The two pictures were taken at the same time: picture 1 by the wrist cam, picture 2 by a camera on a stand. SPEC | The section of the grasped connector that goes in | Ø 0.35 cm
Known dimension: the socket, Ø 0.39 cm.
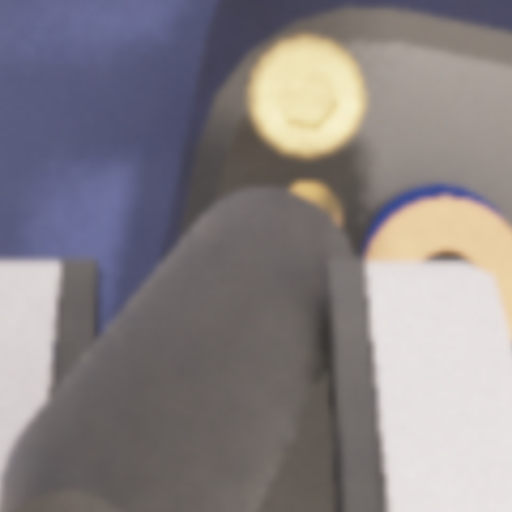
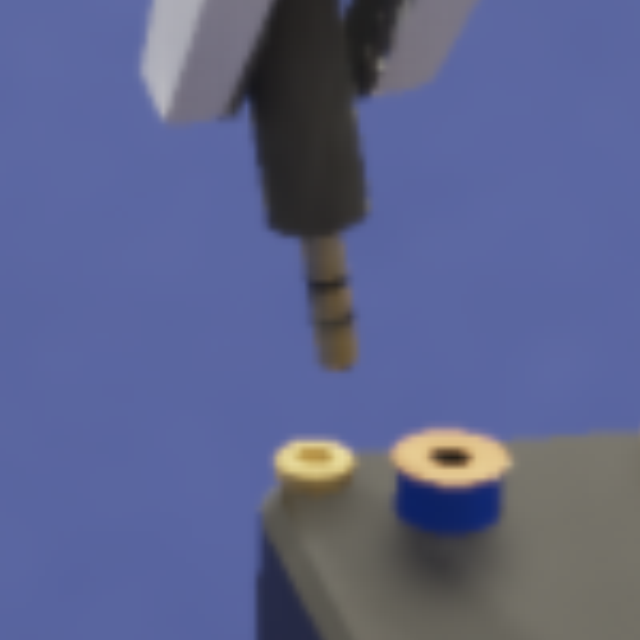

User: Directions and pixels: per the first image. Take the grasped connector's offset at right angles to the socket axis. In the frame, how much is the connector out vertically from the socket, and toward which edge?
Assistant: 6 mm, toward the top edge
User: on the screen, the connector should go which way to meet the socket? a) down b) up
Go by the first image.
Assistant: a
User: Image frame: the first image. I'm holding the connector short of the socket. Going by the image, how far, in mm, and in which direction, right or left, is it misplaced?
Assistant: 8 mm, left
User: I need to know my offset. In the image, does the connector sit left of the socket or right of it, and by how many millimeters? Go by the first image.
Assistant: Left of it, 8 mm
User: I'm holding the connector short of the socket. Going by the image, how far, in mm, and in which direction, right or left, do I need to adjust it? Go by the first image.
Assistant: 8 mm, right
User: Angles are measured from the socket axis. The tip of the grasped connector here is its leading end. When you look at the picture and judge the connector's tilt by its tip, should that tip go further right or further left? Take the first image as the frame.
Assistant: The tip should go further left.
